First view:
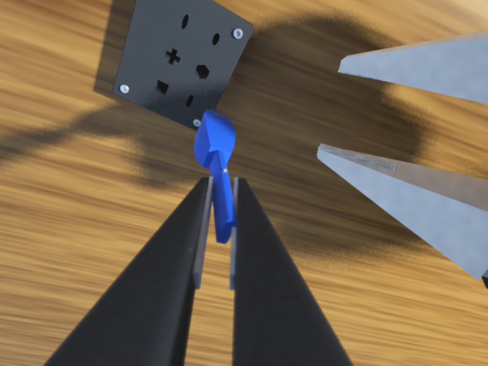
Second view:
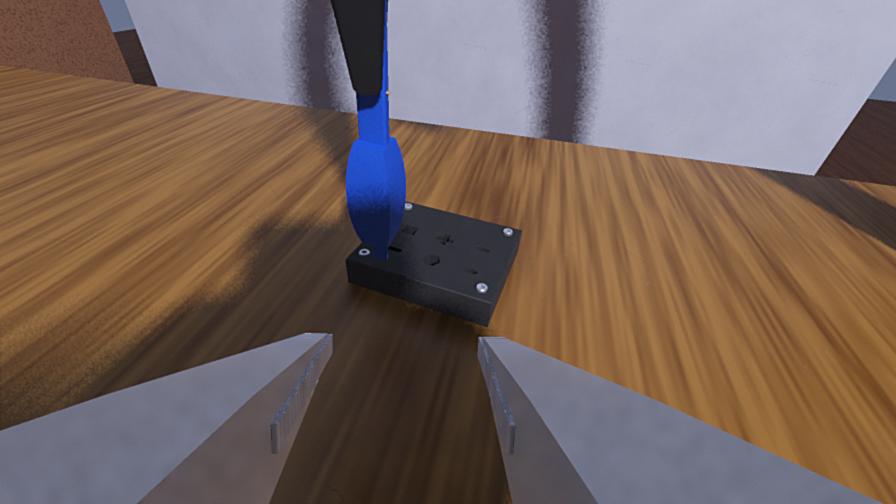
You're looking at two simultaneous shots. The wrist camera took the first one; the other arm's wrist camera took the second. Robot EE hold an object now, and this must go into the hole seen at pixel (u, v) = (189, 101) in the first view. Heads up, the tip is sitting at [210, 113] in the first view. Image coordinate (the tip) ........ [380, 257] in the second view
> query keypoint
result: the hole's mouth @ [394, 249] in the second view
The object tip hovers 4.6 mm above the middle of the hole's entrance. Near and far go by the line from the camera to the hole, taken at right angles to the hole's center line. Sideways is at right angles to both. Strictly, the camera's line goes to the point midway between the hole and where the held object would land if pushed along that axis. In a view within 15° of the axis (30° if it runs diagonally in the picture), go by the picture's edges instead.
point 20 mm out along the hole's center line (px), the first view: [183, 115]
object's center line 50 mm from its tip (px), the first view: [216, 160]
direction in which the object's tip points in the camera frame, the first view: [-0.14, -0.56, 0.82]
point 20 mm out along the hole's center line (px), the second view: [392, 207]
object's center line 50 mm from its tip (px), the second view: [374, 138]
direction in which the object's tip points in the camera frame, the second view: [-0.09, 0.70, 0.71]
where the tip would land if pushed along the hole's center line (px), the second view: [381, 266]
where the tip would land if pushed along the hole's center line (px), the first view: [211, 110]
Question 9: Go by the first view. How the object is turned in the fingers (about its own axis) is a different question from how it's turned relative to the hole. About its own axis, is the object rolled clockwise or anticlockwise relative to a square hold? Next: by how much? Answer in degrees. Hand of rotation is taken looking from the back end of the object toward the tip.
clockwise, 23°
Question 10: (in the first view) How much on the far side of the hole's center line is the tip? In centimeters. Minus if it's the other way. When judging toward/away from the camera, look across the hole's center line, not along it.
0.06
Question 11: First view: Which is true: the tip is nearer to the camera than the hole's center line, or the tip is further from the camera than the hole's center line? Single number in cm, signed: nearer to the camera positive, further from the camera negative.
-0.06
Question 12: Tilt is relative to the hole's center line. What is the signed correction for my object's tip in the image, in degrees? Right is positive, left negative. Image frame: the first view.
7°
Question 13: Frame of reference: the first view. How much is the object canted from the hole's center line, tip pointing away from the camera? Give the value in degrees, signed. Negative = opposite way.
4
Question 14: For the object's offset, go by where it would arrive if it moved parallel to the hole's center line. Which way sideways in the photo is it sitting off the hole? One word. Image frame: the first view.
right
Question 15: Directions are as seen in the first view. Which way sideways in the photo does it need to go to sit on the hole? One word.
left
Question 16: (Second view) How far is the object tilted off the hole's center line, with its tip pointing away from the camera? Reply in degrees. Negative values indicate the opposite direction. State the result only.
8
